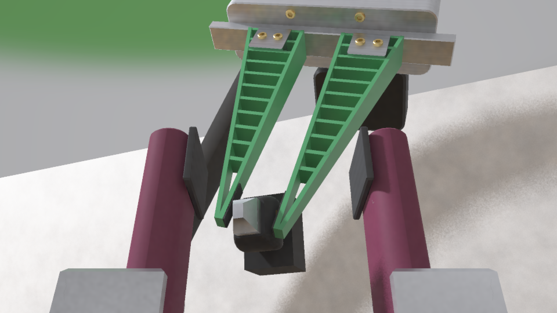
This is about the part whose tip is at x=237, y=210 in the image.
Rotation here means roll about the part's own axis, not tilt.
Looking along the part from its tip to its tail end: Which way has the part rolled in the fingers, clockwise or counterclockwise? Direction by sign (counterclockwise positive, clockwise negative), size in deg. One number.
16
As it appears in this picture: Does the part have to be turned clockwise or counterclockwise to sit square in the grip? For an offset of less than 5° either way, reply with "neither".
Clockwise
